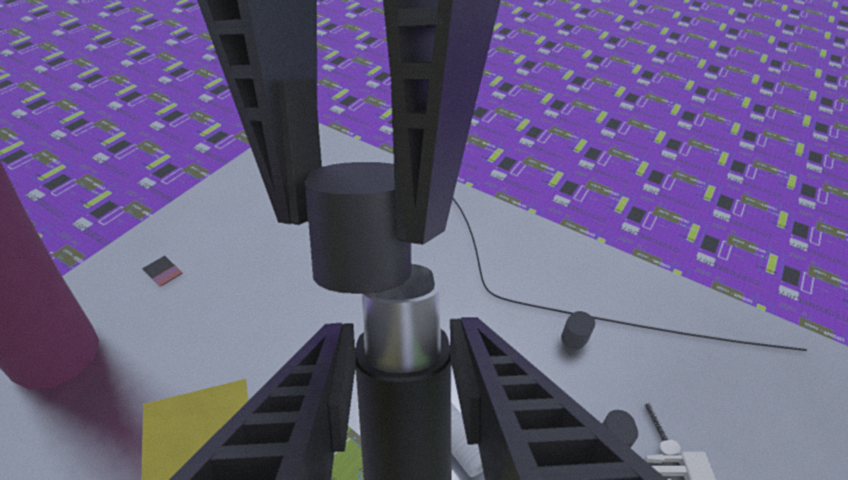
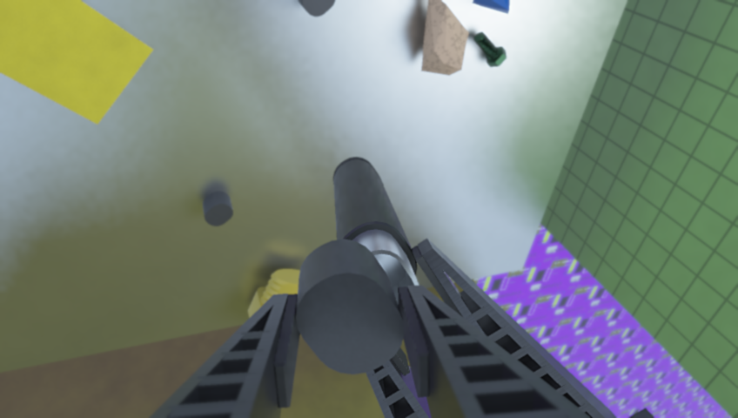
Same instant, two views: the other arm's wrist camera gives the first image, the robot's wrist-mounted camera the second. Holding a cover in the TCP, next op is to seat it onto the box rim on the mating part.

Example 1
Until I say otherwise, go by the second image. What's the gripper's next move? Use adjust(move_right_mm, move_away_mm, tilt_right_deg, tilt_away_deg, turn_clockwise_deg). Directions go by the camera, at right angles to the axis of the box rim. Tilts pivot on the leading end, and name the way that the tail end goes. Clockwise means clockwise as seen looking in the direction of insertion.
adjust(10.5, 2.6, -1, 0, -1)
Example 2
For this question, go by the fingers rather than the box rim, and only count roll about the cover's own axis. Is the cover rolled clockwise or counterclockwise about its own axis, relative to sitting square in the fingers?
counterclockwise
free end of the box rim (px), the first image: [400, 280]
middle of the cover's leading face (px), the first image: [363, 267]
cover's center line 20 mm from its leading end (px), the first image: [359, 184]
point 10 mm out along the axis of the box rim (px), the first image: [398, 237]
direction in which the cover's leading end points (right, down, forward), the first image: [0.00, 0.93, 0.36]
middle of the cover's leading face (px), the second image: [345, 284]
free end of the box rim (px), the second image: [384, 285]
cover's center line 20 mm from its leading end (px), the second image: [350, 321]
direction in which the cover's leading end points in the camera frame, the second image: [-0.10, -0.30, 0.95]
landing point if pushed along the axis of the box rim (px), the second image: [345, 283]
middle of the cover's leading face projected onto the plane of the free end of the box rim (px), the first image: [363, 269]
